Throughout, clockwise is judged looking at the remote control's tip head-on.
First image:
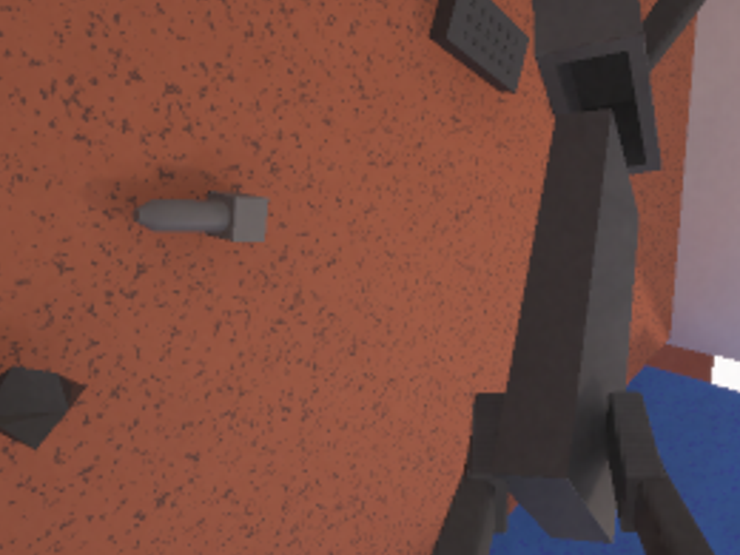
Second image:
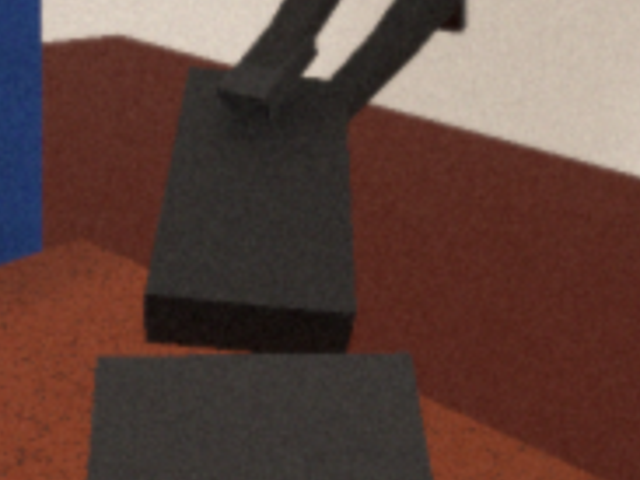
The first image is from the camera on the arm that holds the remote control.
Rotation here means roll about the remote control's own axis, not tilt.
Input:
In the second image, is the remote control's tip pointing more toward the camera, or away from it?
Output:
toward
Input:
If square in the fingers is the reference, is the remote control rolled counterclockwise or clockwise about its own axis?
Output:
clockwise
